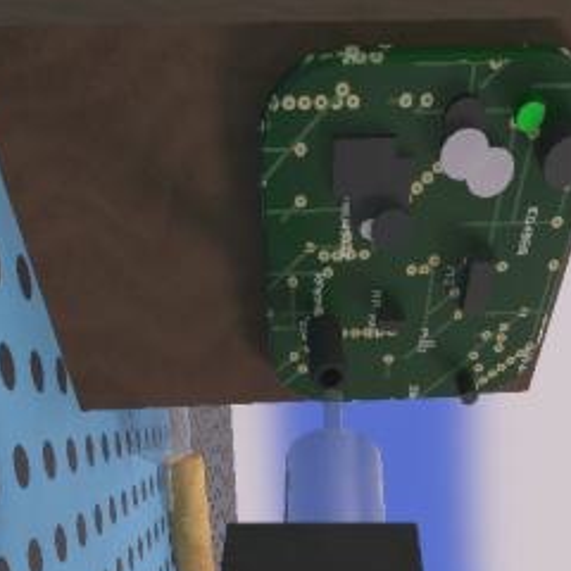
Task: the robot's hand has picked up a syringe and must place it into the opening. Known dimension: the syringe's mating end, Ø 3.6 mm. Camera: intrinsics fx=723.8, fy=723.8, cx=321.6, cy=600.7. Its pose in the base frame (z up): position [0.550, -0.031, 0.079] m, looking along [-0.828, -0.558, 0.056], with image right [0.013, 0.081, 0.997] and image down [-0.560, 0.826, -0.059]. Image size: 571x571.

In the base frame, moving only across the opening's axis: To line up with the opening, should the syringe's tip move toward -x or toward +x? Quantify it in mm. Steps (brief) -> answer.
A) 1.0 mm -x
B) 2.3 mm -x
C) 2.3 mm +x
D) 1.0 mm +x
Move to the right ≈ 0.0 mm, along [0.13, 0.00, 0.99]
Move away from the viewer ≈ -1.0 mm, along [-0.99, 0.00, 0.13]
x: 0.0 × 0.13 + -1.0 × -0.99 = 1.0 mm
=> D
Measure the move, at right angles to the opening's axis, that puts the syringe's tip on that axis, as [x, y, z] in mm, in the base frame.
[1.0, 0.0, -0.2]
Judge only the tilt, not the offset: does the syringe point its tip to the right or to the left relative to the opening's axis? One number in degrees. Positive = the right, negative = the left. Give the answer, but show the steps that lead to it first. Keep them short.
Tip at (332, 395)
20 mm back along its center line: (333, 485)
If it were straight, that would be at (344, 482)
The difference has a component of 10.9 px to the left
At about 6.54 px/mm, that's 10.9 / 6.54 = 1.7 mm
Its rear end leans asin(1.7 / 20) = 5° that way, so its tip points to the right
=> 5
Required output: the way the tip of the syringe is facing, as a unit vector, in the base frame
[0.03, -1.00, 0.08]
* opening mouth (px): (330, 378)
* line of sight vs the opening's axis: 39 degrees
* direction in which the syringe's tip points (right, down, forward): [0.00, -0.85, 0.53]
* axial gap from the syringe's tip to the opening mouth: 3.1 mm
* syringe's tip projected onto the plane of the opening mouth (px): (330, 382)
